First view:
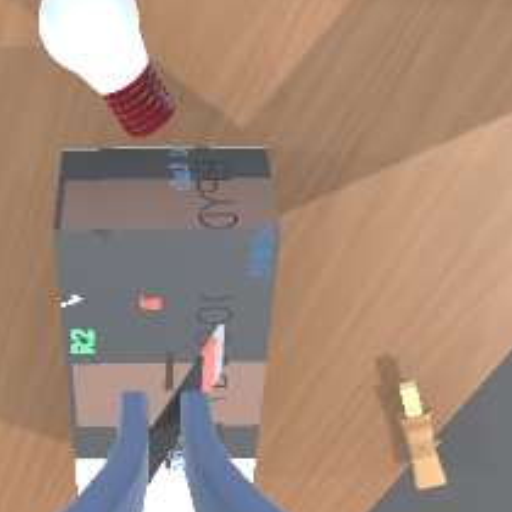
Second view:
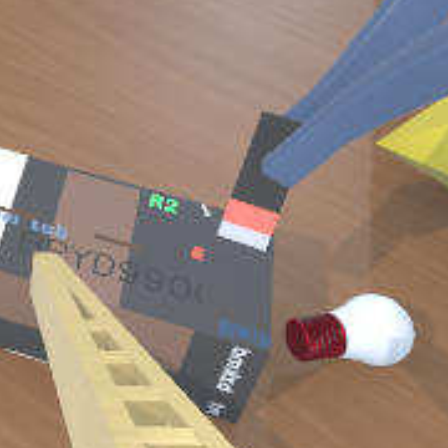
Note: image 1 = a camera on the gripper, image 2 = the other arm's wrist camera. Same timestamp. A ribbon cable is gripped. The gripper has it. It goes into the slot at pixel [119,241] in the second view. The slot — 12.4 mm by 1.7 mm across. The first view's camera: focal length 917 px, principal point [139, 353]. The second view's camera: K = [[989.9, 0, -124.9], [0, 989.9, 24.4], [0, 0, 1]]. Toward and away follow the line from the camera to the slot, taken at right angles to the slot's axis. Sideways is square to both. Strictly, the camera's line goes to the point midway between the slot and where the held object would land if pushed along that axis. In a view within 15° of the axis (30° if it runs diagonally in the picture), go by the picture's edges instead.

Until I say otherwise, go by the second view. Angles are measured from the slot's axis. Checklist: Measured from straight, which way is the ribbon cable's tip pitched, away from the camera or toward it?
The tip is pitched 26.0° toward the camera.

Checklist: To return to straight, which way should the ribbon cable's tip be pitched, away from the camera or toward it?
The tip should be pitched 26.0° away from the camera.

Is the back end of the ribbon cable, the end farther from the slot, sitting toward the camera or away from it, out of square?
Away from it

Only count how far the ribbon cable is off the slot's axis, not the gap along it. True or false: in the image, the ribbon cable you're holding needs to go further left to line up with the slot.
True

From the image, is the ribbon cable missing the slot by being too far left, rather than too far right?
No

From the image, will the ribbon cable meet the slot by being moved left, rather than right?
Yes

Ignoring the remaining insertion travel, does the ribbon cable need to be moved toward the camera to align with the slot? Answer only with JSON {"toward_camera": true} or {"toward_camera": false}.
{"toward_camera": false}
